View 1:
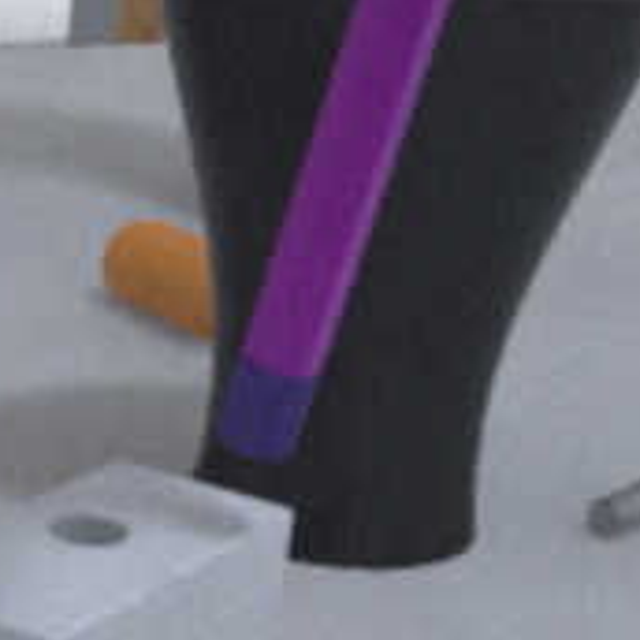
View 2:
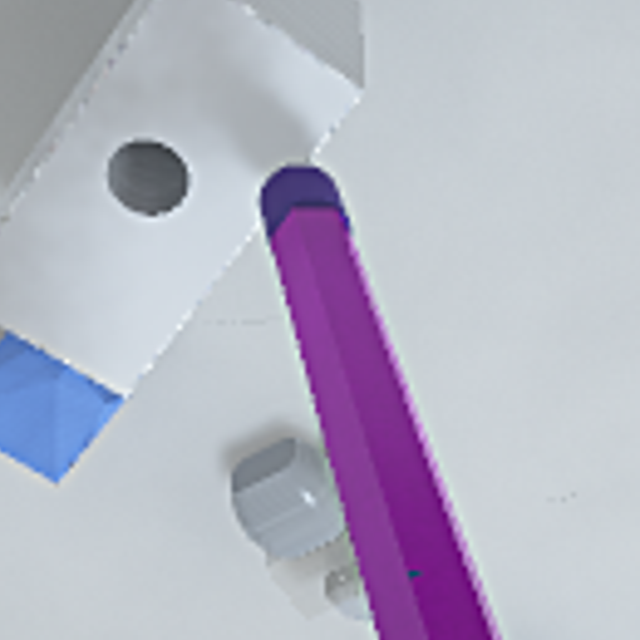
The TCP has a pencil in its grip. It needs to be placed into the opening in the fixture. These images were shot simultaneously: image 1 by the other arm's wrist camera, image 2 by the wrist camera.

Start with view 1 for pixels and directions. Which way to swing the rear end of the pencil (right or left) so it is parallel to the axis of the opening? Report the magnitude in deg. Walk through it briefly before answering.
Leading end at (252, 446)
50 mm back along its center line: (389, 42)
If it were straight, that would be at (307, 24)
The difference has a component of 82.3 px right
At about 9.01 px/mm, that's 82.3 / 9.01 = 9.1 mm
Its rear end leans asin(9.1 / 50) = 10° that way, so its leading end points left
Answer: 10° left

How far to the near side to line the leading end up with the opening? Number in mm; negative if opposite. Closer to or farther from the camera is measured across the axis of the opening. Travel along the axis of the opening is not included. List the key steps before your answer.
View 1: leading end at (252, 446), opening at (87, 530)
View 2: leading end at (297, 197), opening at (148, 178)
Let g be the gap along the axis, d the offset away from view 1's camera, and s the offset to the right in view 1
s ≈ 19.0 mm
In view 1 it looks 12.2 mm out along the axis: 0.93 g + 0.36 d - 0.01 s = 12.2
In view 2 it looks -3.8 mm out along the axis: 0.4 g - 0.89 d - 0.2 s = -3.8
Solving: g = 11.3 mm, d = 5.1 mm
Answer: 5.1

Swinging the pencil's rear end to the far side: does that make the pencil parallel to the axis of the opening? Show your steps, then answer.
If it were straight, the pencil would be seen about 72° from end-on
It's seen about 70° from end-on
Its rear end leans 72 - 70 = 2° to the near side, so its leading end points to the far side
Answer: yes
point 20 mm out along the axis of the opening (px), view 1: (102, 375)
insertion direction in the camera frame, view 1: [-0.06, 0.89, 0.45]
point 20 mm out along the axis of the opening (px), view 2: (126, 244)
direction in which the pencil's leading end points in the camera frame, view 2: [-0.26, -0.56, 0.79]
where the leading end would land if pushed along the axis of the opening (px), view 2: (300, 162)
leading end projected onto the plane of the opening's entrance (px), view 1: (240, 532)

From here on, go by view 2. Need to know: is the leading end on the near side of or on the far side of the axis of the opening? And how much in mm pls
7.0 mm to the near side

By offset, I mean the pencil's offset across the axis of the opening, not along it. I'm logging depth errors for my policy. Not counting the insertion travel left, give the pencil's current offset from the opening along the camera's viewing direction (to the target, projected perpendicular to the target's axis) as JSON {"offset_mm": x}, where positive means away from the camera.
{"offset_mm": -7.0}
